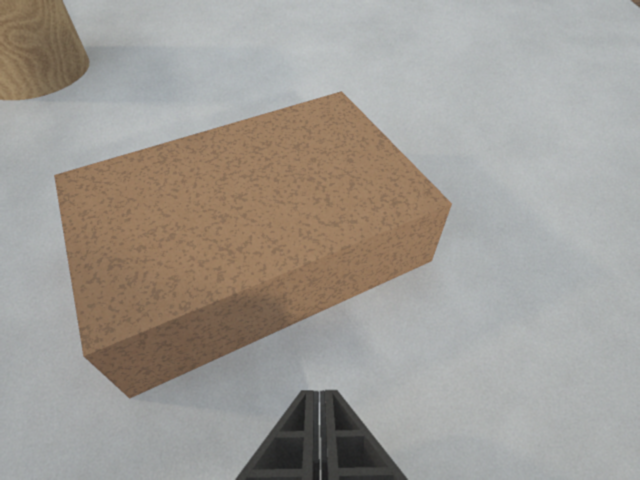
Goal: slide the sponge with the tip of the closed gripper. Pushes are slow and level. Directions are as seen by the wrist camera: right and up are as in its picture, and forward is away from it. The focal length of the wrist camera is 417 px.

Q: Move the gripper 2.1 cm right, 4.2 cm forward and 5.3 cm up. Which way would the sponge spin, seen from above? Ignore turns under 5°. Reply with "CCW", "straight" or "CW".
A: CCW

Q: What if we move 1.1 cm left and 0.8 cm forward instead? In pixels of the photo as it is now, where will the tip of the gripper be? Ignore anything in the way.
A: (276, 407)
